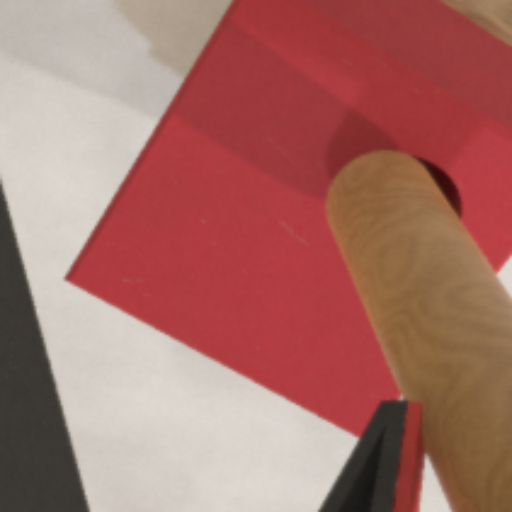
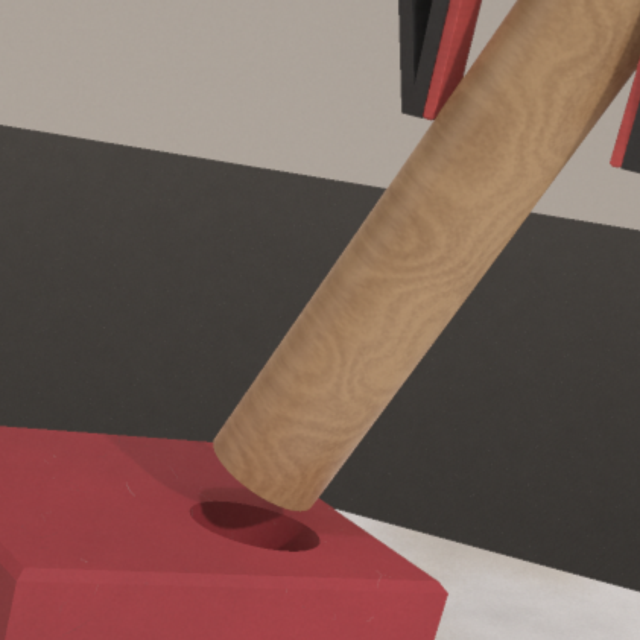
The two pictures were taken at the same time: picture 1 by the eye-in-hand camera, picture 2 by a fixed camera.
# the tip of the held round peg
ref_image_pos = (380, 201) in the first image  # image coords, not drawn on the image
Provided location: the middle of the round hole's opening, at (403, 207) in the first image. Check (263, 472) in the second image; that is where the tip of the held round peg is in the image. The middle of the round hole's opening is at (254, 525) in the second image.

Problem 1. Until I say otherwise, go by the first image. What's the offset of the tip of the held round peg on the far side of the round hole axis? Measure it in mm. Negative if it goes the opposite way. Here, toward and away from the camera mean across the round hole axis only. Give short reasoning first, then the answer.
The first image: leading end at (380, 201), round hole at (403, 207)
The second image: leading end at (263, 472), round hole at (254, 525)
Let g be the gap along the axis, d the offset away from the first image's camera, and s the offset to the right in the first image
s ≈ -5.1 mm
In the first image it looks -0.2 mm out along the axis: 0.48 g + 0.88 d + 0.02 s = -0.2
In the second image it looks 10.6 mm out along the axis: 0.96 g - 0.23 d - 0.18 s = 10.6
Solving: g = 8.9 mm, d = -5.0 mm
Final answer: -5.0

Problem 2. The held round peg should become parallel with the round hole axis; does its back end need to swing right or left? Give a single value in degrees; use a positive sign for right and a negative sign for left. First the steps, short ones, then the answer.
Leading end at (380, 201)
50 mm back along its center line: (448, 326)
If it were straight, that would be at (339, 340)
The difference has a component of 101.7 px right
At about 5.92 px/mm, that's 101.7 / 5.92 = 17.2 mm
Its back end leans asin(17.2 / 50) = 20° that way, so its leading end points left
Final answer: -20

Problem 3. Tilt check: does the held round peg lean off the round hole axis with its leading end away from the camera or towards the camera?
Away

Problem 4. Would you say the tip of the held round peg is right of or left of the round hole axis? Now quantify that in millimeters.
Left, 5.1 mm
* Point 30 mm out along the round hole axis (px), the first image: (385, 280)
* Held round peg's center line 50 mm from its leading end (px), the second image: (412, 263)
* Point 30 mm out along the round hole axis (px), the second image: (292, 377)
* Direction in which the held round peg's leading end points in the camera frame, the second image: [-0.50, 0.73, 0.46]
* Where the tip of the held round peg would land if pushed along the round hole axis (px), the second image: (252, 514)
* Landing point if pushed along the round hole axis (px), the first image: (386, 182)

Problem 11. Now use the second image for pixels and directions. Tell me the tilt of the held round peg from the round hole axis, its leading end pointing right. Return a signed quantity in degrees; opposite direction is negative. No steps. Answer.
-20

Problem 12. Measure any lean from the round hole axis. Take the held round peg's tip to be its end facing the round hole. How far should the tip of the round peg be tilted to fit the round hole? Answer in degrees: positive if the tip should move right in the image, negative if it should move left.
+20°
